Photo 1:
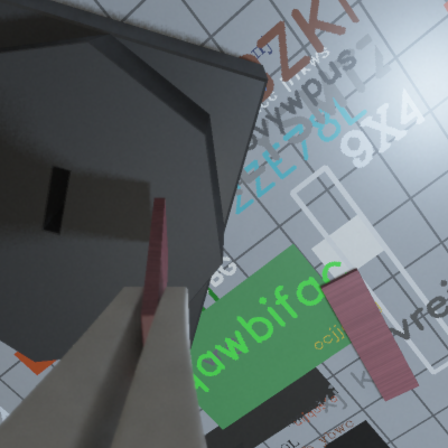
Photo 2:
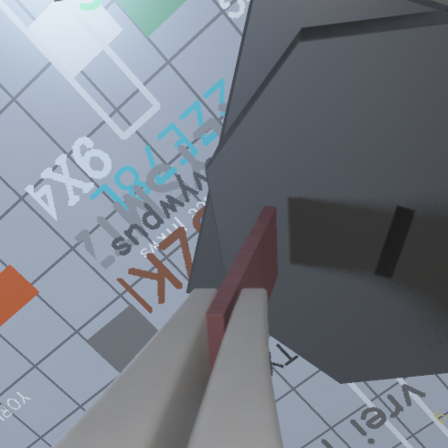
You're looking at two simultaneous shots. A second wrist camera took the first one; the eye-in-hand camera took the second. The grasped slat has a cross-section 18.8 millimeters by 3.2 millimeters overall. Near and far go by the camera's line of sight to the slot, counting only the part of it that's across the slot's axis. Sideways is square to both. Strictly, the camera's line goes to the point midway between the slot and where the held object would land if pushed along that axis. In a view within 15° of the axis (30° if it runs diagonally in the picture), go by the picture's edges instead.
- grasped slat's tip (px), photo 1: [161, 228]
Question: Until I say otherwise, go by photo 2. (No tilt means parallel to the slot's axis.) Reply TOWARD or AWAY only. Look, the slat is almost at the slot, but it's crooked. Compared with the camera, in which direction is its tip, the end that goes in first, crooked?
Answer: AWAY
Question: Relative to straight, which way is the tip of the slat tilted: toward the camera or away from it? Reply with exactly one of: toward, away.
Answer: away
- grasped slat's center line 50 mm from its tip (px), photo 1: [155, 305]
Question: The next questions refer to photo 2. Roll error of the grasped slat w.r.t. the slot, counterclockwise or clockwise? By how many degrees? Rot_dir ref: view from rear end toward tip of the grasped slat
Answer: counterclockwise, 16°
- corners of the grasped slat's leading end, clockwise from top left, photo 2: [264, 206], [276, 206], [278, 275], [266, 275]
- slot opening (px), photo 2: [394, 243]
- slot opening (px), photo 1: [55, 201]
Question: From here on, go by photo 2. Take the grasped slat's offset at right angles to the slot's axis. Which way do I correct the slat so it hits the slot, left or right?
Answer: right
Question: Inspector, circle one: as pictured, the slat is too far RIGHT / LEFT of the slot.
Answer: Left
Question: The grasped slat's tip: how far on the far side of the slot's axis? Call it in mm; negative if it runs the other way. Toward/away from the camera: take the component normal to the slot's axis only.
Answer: -6
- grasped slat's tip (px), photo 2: [271, 241]
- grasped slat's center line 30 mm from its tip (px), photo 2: [253, 280]
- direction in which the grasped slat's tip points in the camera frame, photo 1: [-0.07, -0.50, 0.87]
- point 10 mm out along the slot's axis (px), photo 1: [47, 210]
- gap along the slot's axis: 12 mm
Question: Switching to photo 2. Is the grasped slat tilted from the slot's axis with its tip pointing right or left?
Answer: right
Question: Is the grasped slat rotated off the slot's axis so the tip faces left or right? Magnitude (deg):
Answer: right, 4°
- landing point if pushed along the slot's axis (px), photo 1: [165, 216]
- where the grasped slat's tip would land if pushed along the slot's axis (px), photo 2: [273, 227]
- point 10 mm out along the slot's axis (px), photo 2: [397, 256]
